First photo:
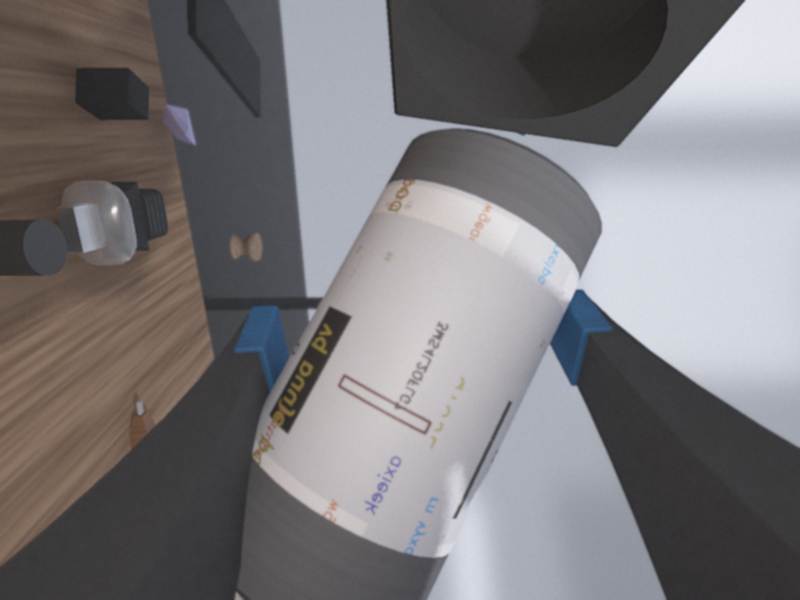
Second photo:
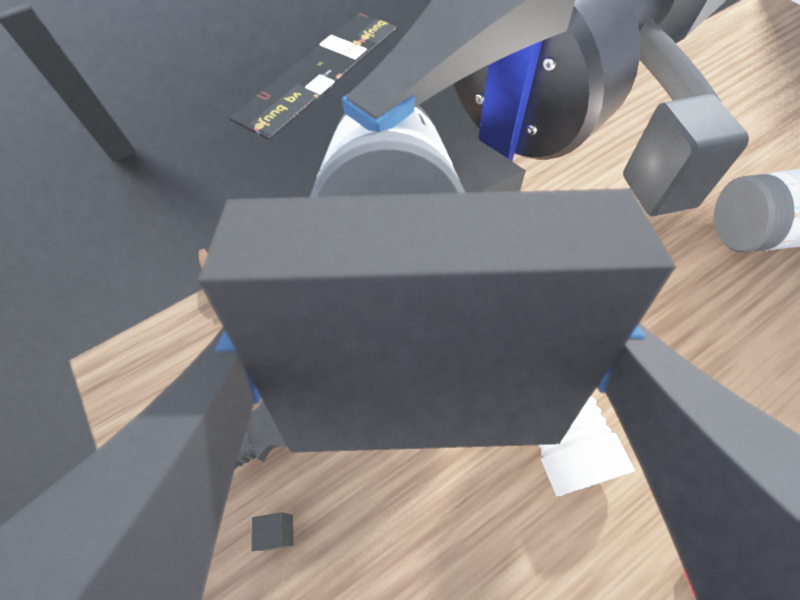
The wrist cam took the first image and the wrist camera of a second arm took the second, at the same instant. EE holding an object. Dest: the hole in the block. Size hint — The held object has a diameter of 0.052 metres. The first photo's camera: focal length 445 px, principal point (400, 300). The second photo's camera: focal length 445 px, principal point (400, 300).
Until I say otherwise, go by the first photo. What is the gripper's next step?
Swing the object's tail end 18° right, pivoting on its leading end. Move the object 8.6 mm closer to the camera. Then guide it straight in.
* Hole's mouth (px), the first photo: (524, 45)
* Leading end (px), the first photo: (500, 192)
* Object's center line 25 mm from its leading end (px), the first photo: (456, 278)
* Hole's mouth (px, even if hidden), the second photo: (421, 314)
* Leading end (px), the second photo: (388, 226)
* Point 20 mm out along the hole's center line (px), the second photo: (418, 261)
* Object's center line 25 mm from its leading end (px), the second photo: (387, 199)
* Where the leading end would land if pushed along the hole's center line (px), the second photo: (389, 313)
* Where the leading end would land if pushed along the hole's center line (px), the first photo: (519, 69)
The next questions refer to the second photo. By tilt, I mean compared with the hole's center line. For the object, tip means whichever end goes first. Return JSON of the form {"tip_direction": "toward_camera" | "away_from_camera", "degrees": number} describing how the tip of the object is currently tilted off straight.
{"tip_direction": "toward_camera", "degrees": 18}
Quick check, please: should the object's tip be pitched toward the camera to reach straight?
No
